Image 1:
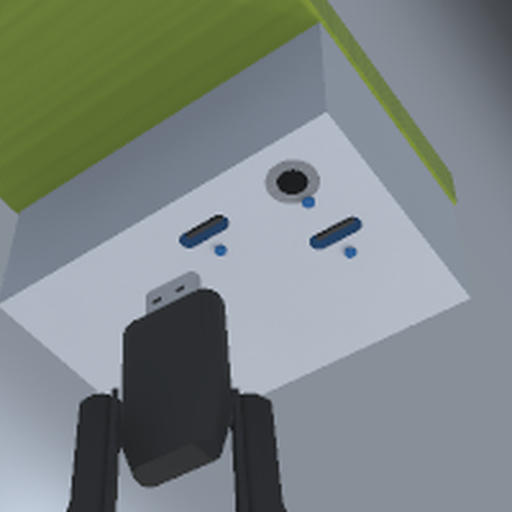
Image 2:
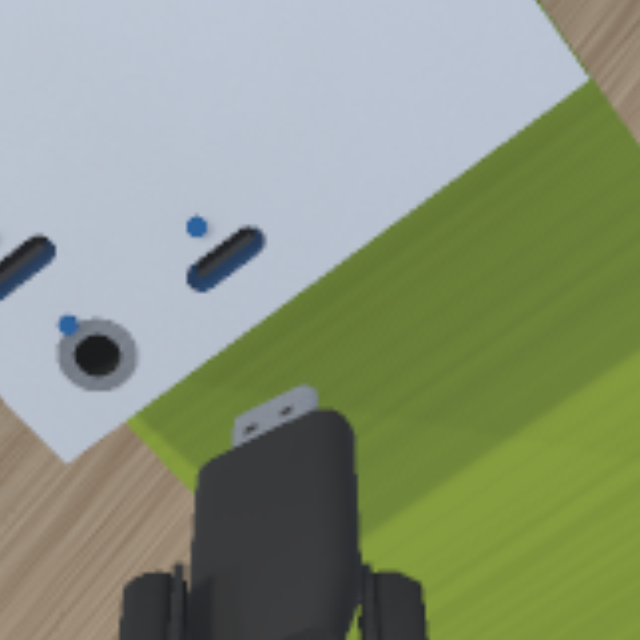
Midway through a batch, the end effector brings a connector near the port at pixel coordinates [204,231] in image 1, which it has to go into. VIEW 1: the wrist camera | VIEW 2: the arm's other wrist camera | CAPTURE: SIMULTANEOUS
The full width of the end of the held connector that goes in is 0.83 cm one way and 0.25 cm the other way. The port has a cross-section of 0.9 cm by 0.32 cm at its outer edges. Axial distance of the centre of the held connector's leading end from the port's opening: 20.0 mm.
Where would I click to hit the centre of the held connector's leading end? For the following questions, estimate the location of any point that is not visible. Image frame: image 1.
(173, 286)
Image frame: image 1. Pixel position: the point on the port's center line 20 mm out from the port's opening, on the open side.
(199, 321)
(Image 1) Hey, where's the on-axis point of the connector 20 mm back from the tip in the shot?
(175, 381)
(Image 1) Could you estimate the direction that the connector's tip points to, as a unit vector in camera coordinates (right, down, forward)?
[-0.01, -0.64, 0.77]
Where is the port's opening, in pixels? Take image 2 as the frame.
(225, 259)
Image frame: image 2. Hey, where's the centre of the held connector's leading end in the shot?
(275, 409)
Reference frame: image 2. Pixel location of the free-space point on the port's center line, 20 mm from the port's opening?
(233, 344)
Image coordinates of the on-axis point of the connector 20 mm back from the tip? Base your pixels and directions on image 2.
(273, 546)
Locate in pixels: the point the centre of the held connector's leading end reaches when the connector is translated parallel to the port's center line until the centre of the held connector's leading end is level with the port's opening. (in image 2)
(264, 319)
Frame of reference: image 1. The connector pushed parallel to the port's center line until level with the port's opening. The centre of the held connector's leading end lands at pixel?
(180, 197)
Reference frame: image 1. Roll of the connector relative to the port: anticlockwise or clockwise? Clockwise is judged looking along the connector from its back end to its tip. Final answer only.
Clockwise
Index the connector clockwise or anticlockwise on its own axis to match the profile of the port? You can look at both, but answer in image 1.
Anticlockwise
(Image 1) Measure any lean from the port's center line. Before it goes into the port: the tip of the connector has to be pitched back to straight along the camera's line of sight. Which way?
Toward the lens
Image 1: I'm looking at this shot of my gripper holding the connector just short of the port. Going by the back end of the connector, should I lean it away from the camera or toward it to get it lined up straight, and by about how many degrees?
Away from the camera, 7°
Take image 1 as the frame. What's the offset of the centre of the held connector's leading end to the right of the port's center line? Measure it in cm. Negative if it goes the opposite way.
-0.4
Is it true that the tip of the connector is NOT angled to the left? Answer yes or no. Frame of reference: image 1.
no
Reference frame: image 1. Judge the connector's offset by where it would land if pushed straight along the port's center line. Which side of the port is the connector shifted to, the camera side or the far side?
The camera side, 6 mm.
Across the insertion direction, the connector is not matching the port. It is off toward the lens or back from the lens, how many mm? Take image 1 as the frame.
Toward the lens, 6 mm.
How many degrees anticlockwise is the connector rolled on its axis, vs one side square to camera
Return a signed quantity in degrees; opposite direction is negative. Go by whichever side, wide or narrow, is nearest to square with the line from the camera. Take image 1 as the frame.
30
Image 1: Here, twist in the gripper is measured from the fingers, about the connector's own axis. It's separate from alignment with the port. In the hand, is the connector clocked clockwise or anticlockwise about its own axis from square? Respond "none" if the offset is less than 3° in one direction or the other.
Anticlockwise
